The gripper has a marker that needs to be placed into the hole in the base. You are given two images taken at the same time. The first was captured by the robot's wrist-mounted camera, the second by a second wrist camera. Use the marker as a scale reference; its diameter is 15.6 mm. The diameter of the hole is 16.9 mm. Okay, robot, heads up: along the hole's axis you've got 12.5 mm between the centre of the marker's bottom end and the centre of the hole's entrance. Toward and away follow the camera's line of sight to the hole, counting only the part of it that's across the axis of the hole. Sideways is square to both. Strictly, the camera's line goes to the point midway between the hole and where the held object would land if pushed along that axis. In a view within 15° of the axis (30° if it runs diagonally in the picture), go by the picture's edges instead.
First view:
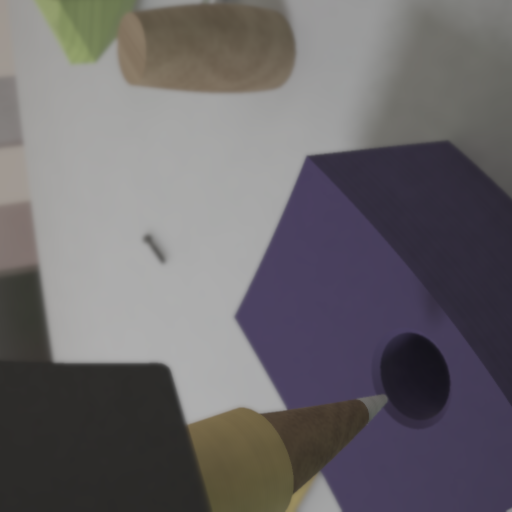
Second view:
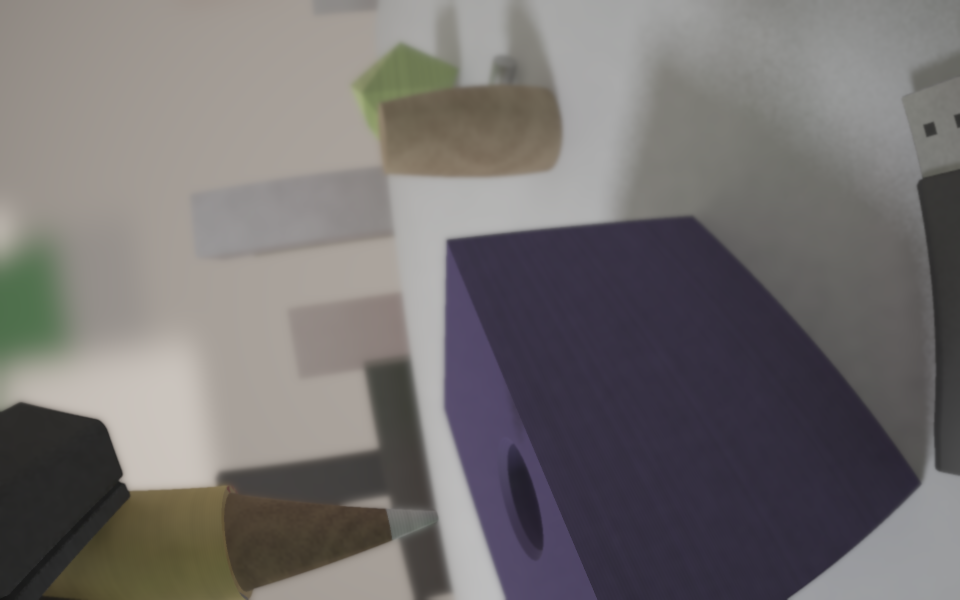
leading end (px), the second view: (438, 515)
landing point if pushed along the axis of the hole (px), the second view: (525, 494)
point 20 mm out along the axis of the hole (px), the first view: (332, 422)
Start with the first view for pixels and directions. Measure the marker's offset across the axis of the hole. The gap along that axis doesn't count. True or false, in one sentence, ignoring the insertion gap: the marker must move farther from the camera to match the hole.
True, it must move farther from the camera.
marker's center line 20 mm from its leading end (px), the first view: (293, 446)
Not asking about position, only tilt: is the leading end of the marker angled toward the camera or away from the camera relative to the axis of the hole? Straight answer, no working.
away
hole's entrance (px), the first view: (409, 379)
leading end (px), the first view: (383, 399)
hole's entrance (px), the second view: (518, 499)
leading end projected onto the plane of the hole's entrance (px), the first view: (427, 372)
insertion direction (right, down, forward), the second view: [0.96, -0.14, 0.25]
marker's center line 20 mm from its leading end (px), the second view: (289, 537)
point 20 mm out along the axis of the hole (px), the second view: (384, 529)
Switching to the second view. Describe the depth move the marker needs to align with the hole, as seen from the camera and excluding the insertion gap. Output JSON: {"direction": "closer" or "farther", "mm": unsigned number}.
{"direction": "farther", "mm": 4.8}
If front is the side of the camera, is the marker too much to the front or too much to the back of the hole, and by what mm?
Too much to the front, 4.8 mm.
